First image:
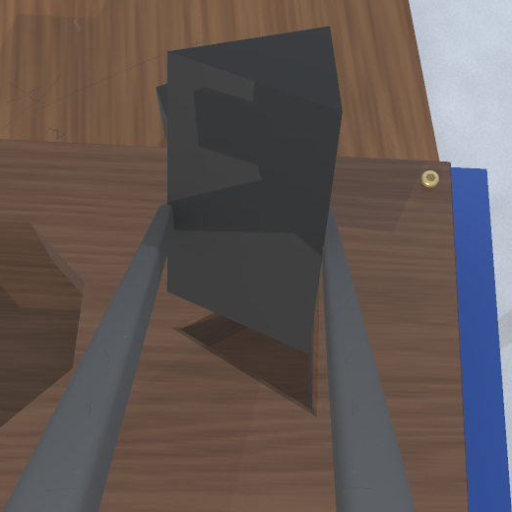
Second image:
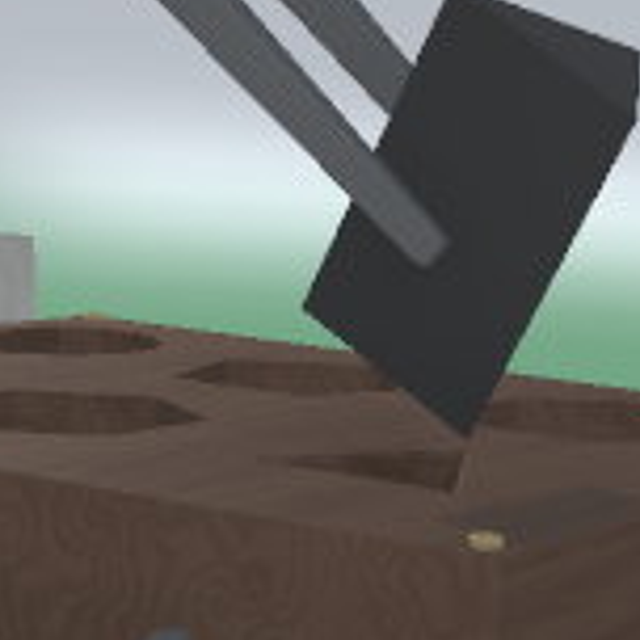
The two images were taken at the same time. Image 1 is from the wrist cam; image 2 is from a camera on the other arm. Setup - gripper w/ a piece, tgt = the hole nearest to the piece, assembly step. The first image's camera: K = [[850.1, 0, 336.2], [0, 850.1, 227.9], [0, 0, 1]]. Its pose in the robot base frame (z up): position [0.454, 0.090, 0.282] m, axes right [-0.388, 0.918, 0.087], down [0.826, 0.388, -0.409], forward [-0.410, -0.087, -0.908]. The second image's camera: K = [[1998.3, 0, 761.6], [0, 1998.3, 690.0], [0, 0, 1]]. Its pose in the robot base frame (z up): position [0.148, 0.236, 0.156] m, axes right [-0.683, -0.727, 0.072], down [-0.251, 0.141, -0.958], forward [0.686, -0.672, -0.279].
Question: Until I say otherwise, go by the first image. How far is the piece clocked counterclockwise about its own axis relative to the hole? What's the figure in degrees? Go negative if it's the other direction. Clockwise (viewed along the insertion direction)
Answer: 1

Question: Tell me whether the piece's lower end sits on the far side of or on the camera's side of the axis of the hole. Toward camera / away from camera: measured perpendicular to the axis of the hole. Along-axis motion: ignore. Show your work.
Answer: The first image: tip at (260, 295), hole at (269, 330)
The second image: tip at (419, 365), hole at (393, 465)
Let g be the gap along the axis, d the offset away from the first image's camera, and s the offset to the right in the first image
s ≈ -2.3 mm
In the first image it looks 7.1 mm out along the axis: 0.3 g + 0.95 d + 0.02 s = 7.1
In the second image it looks 15.1 mm out along the axis: 0.98 g - 0.1 d - 0.15 s = 15.1
Solving: g = 15.3 mm, d = 2.7 mm
Final answer: Far side

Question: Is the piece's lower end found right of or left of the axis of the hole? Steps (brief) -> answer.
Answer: Tip at (260, 295), hole at (269, 330)
Gap along the axis ≈ 15.3 mm
Pushed straight in, it lands at (259, 318)
Its miss has a component of 10.4 px left
Scale that way ≈ 4.51 px/mm
Offset = 10.4 / 4.51 = 2.3 mm
Final answer: Left

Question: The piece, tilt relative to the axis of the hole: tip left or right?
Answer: Left

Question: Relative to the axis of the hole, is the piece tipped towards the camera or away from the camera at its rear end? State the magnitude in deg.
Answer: Away, 29 degrees

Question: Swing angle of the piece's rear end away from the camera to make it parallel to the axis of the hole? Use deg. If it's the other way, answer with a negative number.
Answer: -29
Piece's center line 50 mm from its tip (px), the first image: (279, 76)
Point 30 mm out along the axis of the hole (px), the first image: (272, 283)
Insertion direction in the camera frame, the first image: [-0.09, 0.41, 0.91]
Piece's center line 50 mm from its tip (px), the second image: (568, 70)
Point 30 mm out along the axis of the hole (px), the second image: (397, 263)
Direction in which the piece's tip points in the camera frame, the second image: [-0.49, 0.74, 0.46]
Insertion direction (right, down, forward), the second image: [-0.07, 0.96, 0.28]
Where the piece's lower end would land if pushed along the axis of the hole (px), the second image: (417, 466)

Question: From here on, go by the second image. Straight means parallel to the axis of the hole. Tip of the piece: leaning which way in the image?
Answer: Left
